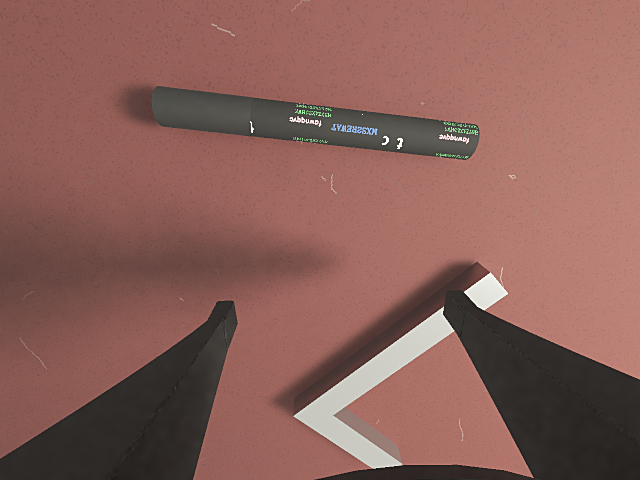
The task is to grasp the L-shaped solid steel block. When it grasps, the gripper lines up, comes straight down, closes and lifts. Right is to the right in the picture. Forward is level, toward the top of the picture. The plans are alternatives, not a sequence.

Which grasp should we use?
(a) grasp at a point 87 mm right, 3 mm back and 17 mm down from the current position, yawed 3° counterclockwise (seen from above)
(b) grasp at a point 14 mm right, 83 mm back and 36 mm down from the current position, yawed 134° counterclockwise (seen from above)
(b)

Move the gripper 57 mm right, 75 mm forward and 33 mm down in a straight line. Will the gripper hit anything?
Yes

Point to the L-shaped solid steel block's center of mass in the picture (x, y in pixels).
(377, 383)

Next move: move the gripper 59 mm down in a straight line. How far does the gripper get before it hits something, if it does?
About 44 mm

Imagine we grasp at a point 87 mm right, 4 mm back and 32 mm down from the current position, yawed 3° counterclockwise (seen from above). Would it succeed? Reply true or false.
false

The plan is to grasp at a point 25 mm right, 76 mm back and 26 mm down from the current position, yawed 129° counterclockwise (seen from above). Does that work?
No

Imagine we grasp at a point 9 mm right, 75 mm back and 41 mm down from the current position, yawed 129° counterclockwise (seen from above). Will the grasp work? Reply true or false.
true

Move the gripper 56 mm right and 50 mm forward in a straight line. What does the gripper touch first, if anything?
Nothing

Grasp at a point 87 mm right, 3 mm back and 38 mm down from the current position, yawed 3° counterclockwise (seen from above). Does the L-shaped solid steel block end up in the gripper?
No

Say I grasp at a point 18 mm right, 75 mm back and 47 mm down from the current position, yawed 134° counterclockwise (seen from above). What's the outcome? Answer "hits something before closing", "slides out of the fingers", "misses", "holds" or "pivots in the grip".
hits something before closing
